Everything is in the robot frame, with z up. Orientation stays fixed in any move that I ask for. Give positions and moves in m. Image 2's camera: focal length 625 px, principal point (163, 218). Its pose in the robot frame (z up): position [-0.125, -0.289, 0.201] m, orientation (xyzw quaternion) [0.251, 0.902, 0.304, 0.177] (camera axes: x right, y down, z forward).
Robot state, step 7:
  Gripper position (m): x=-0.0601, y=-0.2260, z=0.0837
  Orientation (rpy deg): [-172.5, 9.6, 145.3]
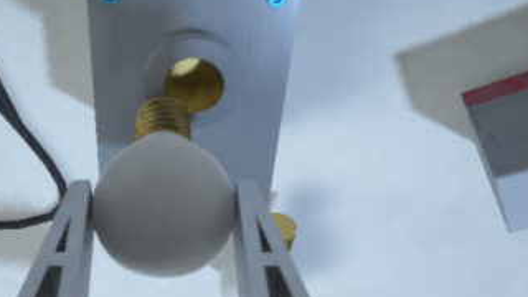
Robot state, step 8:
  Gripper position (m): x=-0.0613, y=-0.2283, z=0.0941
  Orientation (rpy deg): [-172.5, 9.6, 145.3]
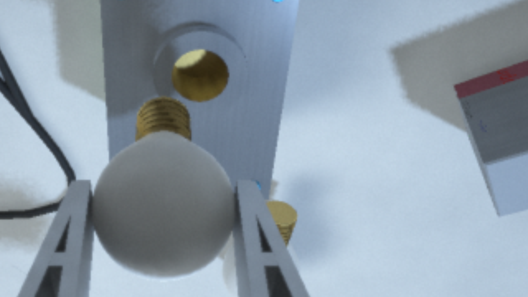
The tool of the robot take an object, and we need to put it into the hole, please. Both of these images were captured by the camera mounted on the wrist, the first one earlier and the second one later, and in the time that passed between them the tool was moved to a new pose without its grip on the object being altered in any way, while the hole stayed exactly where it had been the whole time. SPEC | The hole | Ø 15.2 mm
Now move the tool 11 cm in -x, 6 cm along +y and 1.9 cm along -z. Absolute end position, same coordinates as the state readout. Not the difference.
x=-0.1713, y=-0.1683, z=0.0751

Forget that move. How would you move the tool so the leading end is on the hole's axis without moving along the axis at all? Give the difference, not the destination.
x=-0.0110, y=0.0006, z=-0.0014
